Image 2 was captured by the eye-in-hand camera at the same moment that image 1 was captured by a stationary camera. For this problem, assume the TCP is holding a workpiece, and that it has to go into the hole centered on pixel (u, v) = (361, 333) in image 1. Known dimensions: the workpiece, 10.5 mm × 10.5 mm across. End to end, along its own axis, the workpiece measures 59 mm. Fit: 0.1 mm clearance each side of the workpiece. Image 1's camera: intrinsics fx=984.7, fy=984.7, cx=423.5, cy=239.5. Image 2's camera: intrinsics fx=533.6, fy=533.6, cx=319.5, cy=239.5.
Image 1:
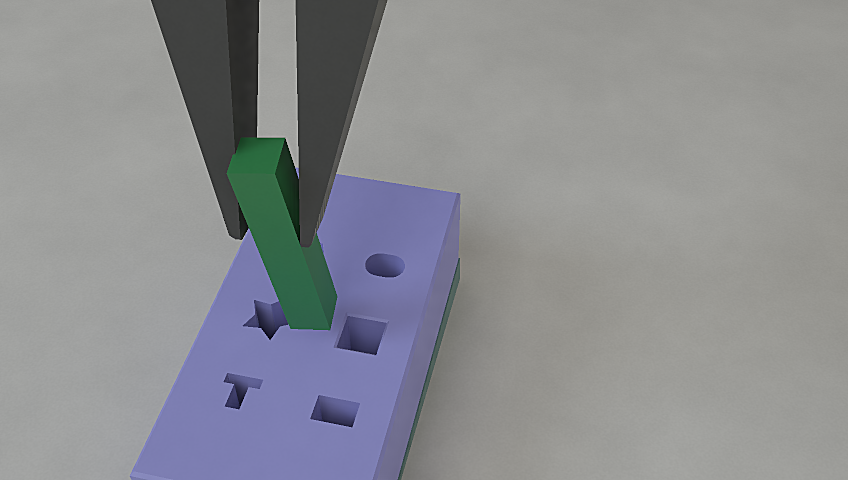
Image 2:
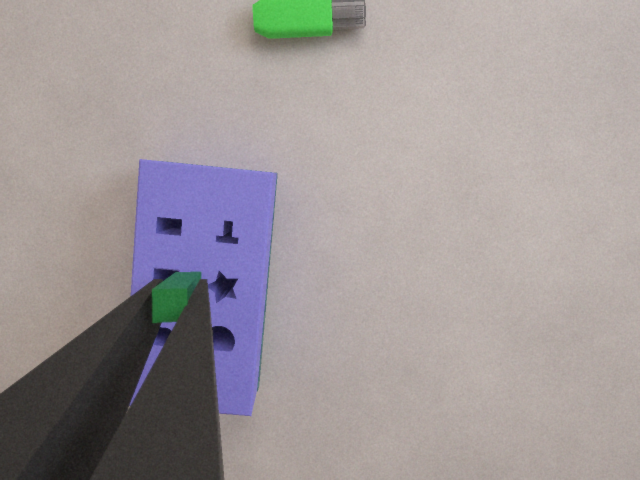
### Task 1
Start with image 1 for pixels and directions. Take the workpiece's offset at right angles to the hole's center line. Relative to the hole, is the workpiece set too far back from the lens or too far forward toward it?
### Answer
Too far back from the lens, 2.8 mm.
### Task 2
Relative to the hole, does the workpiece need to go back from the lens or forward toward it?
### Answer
Forward toward the lens, 2.8 mm.
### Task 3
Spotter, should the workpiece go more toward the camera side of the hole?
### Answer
Yes
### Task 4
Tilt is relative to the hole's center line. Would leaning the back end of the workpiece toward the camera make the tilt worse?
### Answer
Yes
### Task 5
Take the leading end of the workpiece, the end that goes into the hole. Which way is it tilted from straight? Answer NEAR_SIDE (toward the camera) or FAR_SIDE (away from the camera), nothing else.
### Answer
FAR_SIDE
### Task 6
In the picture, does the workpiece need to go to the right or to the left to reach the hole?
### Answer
It needs to go to the right.
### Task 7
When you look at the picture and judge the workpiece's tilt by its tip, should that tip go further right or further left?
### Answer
The tip should go further left.
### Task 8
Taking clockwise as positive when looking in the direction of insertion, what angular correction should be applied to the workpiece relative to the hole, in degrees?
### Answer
6°
